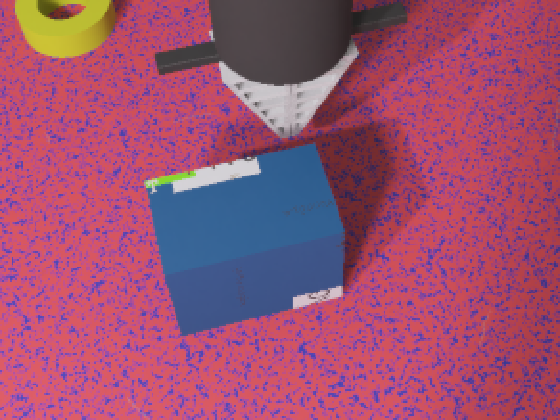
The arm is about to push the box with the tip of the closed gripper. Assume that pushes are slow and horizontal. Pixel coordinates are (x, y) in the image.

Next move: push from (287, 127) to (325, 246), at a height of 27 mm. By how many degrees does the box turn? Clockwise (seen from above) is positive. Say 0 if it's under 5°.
44
